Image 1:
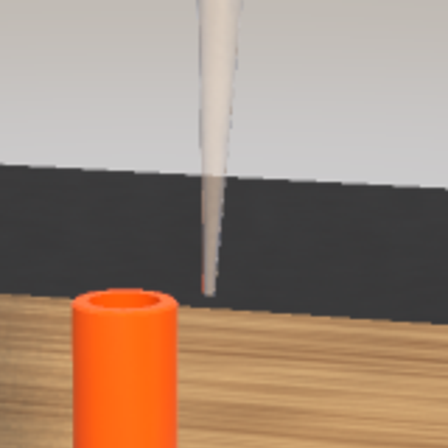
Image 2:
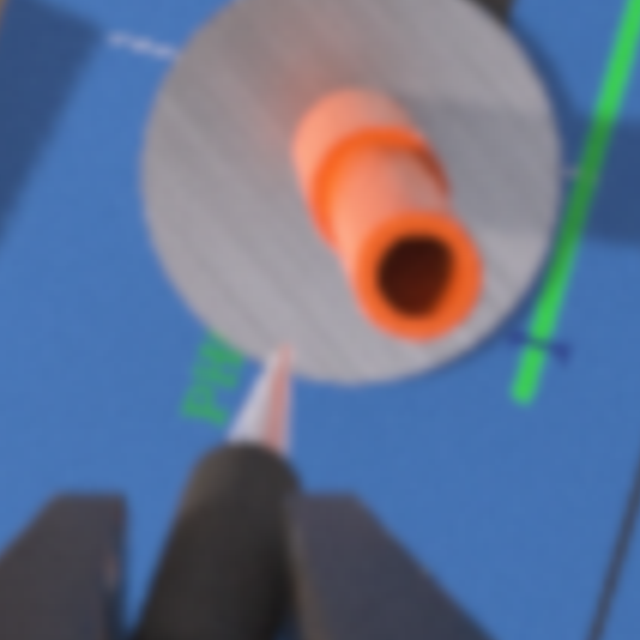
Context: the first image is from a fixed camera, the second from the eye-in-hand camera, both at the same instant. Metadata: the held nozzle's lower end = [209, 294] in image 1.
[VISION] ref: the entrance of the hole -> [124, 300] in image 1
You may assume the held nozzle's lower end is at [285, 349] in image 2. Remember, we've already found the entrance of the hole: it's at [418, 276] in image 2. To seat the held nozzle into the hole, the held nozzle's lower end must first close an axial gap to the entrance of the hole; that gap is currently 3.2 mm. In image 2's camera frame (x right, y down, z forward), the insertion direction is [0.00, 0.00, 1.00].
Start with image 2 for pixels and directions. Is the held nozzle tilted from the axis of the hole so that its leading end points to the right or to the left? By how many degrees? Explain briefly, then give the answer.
Leading end at [285, 349]
50 mm back along its center line: [241, 509]
If it were straight, that would be at [310, 510]
The difference has a component of 68.6 px to the left
At about 13.61 px/mm, that's 68.6 / 13.61 = 5.0 mm
Its tail end leans asin(5.0 / 50) = 6° that way, so its leading end points to the right
So: right, 6 deg
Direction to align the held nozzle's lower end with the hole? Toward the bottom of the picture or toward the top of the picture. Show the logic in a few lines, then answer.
Leading end at [285, 349], hole at [418, 276]
Gap along the axis ≈ 3.2 mm
Pushed straight in, it lands at [283, 341]
Its miss has a component of 65.7 px toward the bottom of the picture
Scale that way ≈ 10.21 px/mm
Offset = 65.7 / 10.21 = 6.4 mm
So: up
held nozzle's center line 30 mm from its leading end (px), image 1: [218, 40]
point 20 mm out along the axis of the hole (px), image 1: [123, 136]
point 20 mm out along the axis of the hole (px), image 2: [440, 321]
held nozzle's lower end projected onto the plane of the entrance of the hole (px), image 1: [209, 320]
